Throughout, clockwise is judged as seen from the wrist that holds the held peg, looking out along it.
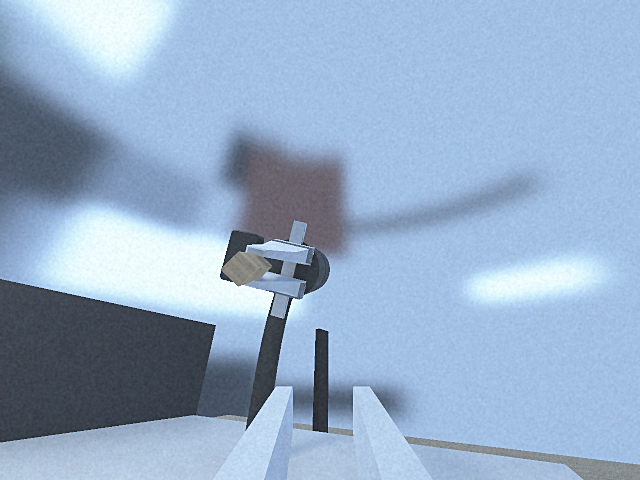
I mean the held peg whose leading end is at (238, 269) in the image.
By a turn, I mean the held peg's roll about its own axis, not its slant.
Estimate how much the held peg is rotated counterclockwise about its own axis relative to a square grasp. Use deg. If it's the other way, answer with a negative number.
31
